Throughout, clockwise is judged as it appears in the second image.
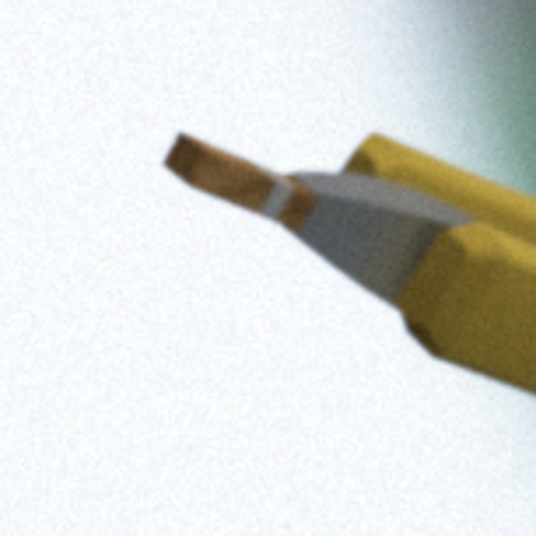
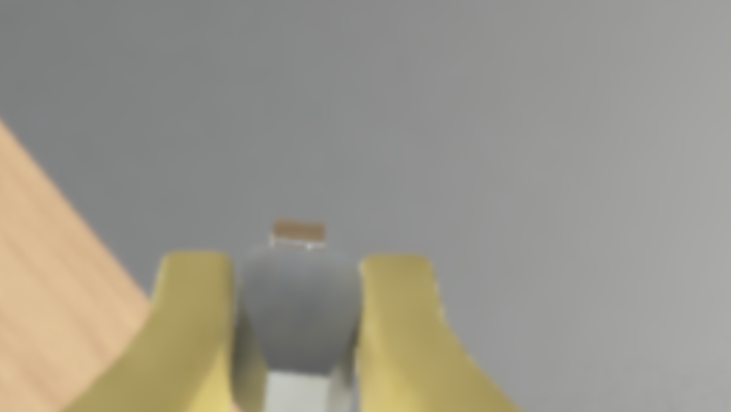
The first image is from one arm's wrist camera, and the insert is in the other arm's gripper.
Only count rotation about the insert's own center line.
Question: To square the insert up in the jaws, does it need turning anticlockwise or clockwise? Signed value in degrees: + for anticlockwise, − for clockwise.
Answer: 5.4
